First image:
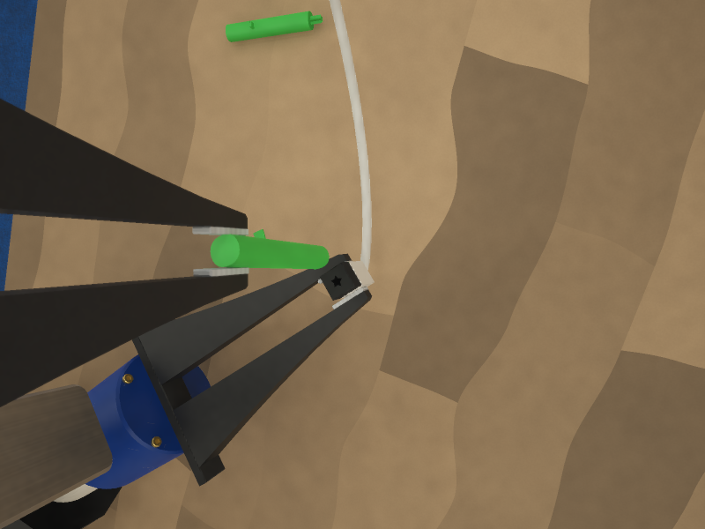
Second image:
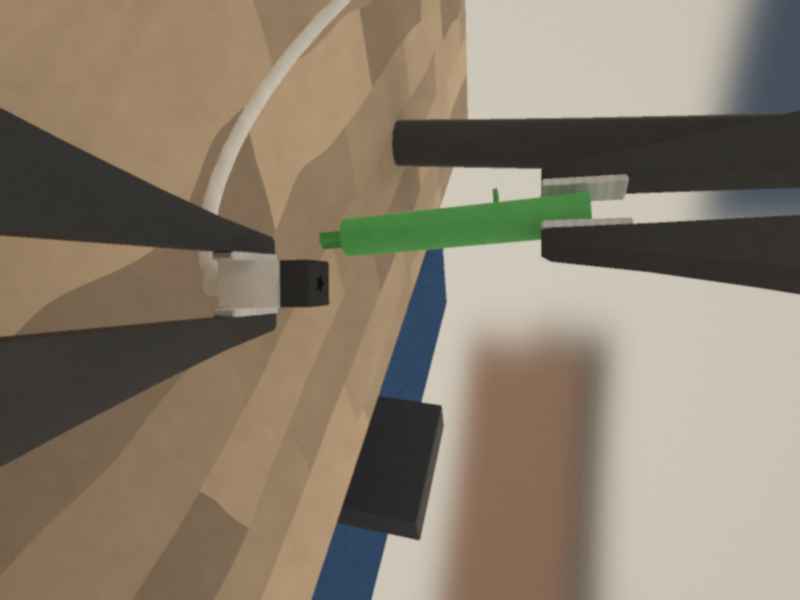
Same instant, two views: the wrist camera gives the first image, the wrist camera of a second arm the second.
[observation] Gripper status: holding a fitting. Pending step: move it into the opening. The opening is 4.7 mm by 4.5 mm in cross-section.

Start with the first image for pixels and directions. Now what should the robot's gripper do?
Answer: Swing the fitting's back end 3.0 deg toward the bottom of the picture, pivoting on its tip. Roll it 11.8 deg anticlockwise, as seen from its back end. Shift the fitting 9 mm toward the bottom of the picture and 4 mm toward the viewer. Then push it straight in.
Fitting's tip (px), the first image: (325, 257)
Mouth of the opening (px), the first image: (336, 281)
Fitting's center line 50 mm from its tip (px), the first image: (244, 251)
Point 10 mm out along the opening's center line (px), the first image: (325, 283)
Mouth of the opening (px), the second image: (320, 283)
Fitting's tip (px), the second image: (321, 240)
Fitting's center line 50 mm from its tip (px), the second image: (546, 218)
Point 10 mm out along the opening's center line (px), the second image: (360, 283)
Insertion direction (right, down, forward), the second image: [-0.96, 0.00, 0.27]
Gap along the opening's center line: 0 mm
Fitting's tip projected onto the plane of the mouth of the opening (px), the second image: (320, 240)
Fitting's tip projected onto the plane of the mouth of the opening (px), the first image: (325, 257)
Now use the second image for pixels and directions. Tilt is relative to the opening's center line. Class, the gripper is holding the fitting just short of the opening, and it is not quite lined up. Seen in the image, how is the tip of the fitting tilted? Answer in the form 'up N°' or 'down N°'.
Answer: down 3.3°
